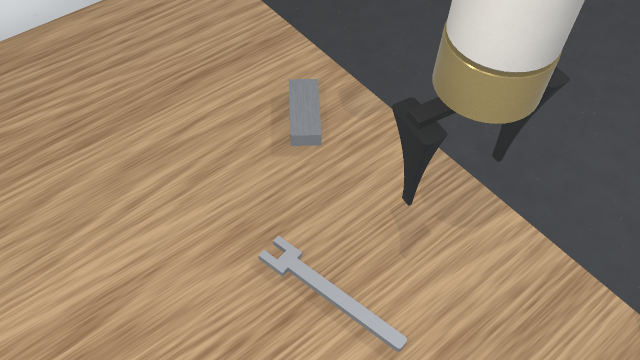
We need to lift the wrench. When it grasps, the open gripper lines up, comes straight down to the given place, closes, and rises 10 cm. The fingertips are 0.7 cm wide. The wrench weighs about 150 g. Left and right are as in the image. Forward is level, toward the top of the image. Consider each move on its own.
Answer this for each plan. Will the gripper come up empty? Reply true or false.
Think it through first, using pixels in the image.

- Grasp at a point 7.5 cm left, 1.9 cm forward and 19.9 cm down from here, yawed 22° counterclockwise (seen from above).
Open fingertips: (303, 316) and (349, 262)
Their height above the table: 0.2 cm
Way in: clear.
The fingers overlap it by 0.6 cm from their tips.
Width at the pads: 1.2 cm
Once gripped, the pads press on it head-on.
Weight: about 150 g
Center of mass: (326, 289), 0.0 cm horizontally from the middle of where it's gripped
The pads can hold that.
Answer: false

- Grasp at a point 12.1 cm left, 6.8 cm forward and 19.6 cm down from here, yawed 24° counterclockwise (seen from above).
Open fingertips: (258, 268) and (302, 217)
Their height above the table: 0.5 cm
Way in: clear.
The fingers overlap it by 0.3 cm from their tips.
Width at the pads: 3.0 cm
Once gripped, the pads press on it about 5° from head-on.
Weight: about 150 g
Center of mass: (326, 289), 6.6 cm horizontally from the middle of where it's gripped
The pads can hold that.
Answer: false

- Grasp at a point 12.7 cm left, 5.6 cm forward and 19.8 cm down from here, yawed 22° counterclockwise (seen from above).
Open fingertips: (250, 278) and (297, 228)
Their height above the table: 0.4 cm
Way in: clear.
The fingers overlap it by 0.4 cm from their tips.
Width at the pads: 2.8 cm
Once gripped, the pads press on it head-on.
Weight: about 150 g
Center of mass: (326, 289), 6.3 cm horizontally from the middle of where it's gripped
The pads can hold that.
Answer: false

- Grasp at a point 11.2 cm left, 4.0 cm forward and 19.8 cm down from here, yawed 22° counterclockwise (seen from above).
Open fingertips: (264, 294) and (312, 242)
Their height above the table: 0.4 cm
Way in: clear.
The fingers overlap it by 0.4 cm from their tips.
Width at the pads: 2.8 cm
Once gripped, the pads press on it head-on.
Weight: about 150 g
Center of mass: (326, 289), 4.3 cm horizontally from the middle of where it's gripped
The pads can hold that.
Answer: false
